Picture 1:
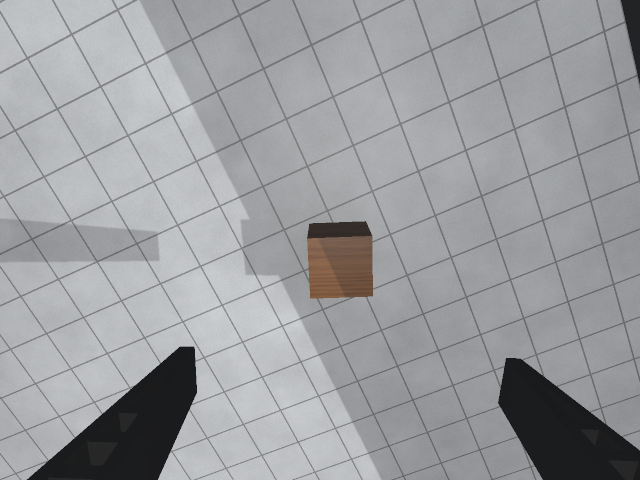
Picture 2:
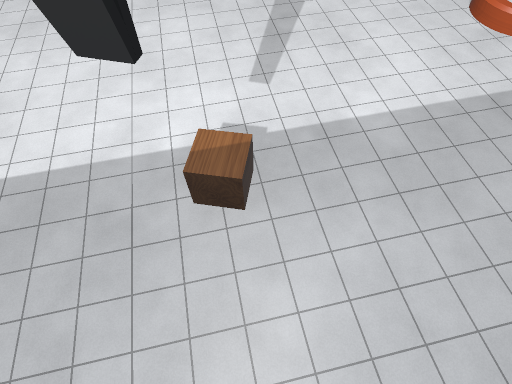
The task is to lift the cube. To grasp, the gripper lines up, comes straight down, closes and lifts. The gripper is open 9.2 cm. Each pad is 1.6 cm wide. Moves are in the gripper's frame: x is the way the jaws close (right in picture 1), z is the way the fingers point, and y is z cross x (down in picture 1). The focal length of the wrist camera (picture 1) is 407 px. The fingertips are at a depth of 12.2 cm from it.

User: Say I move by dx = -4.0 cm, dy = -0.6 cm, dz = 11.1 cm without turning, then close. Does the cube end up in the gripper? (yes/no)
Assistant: no

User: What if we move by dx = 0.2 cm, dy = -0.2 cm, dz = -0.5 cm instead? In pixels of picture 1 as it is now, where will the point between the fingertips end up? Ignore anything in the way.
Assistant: [356, 379]

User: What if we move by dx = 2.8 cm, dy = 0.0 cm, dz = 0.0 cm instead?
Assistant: [443, 378]

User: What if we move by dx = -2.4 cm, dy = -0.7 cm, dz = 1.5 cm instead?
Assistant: [276, 327]

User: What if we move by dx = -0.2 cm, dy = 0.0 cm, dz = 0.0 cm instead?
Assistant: [341, 375]
